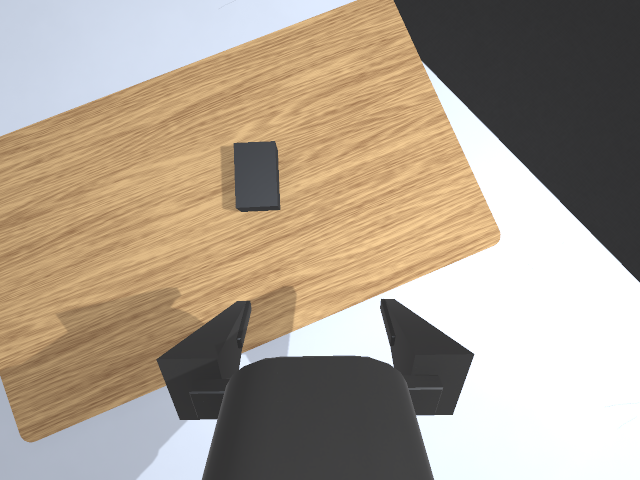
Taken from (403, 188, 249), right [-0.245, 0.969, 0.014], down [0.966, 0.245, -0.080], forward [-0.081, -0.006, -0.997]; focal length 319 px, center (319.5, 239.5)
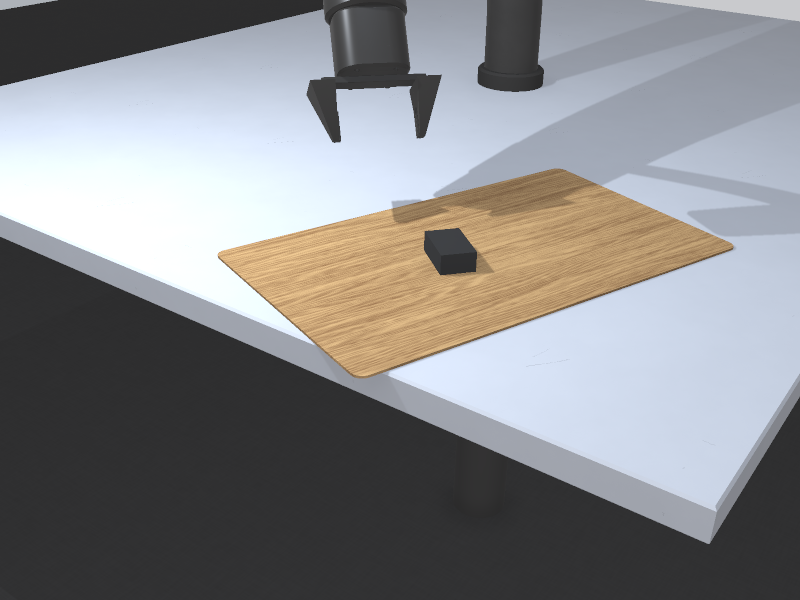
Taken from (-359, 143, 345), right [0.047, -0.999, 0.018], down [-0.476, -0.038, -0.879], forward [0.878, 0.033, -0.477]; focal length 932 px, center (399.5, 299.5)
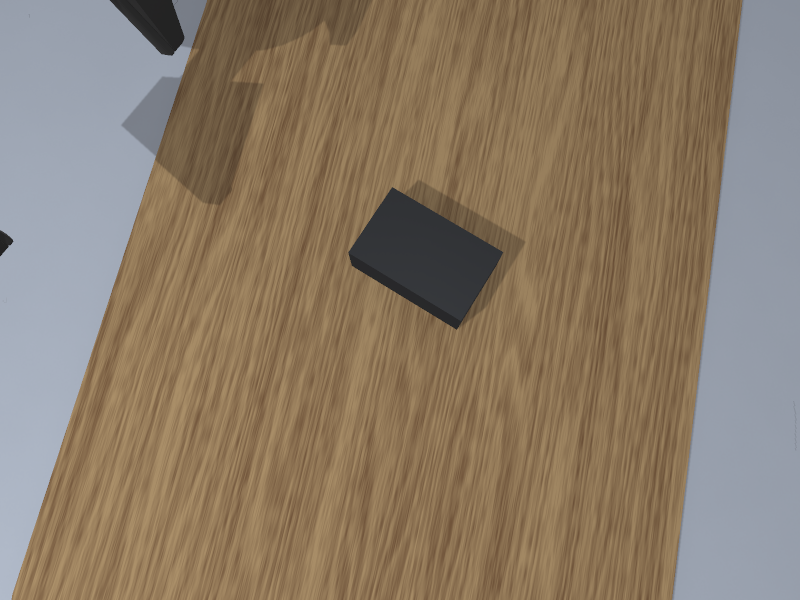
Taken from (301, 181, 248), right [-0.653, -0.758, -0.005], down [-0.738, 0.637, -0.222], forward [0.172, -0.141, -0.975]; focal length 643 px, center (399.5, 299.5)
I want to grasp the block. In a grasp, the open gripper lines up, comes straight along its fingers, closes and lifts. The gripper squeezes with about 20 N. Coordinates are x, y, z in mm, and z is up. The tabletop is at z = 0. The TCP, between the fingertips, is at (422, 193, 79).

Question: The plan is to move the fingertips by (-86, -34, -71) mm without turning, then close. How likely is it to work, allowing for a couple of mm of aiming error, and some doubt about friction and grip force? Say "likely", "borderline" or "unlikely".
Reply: unlikely

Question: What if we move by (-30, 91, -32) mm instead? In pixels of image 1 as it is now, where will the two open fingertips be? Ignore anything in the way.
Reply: (413, 286) and (520, 285)

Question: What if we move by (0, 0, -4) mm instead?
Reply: (252, 303) and (378, 302)

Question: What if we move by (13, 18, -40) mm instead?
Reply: (285, 324) and (390, 323)

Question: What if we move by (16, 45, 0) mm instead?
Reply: (326, 355) and (456, 353)

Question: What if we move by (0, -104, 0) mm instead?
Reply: (60, 256) and (190, 254)

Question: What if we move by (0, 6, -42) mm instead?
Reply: (272, 299) and (376, 297)

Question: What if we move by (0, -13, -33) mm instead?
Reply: (241, 293) and (349, 291)

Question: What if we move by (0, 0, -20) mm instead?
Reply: (258, 300) and (373, 298)
